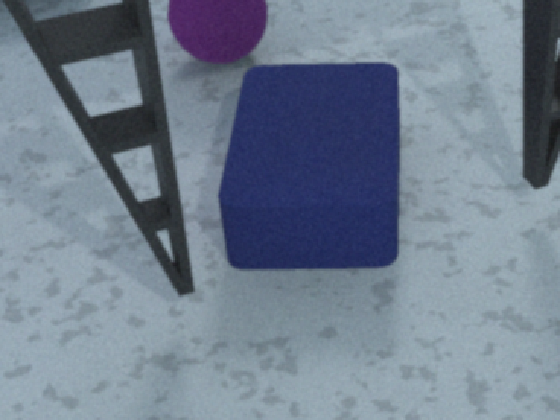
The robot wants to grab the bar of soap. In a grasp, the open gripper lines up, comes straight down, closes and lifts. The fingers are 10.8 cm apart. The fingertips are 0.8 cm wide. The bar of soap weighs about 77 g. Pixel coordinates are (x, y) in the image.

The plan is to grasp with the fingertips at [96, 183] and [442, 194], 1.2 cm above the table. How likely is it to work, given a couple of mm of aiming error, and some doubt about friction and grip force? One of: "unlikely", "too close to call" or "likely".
likely
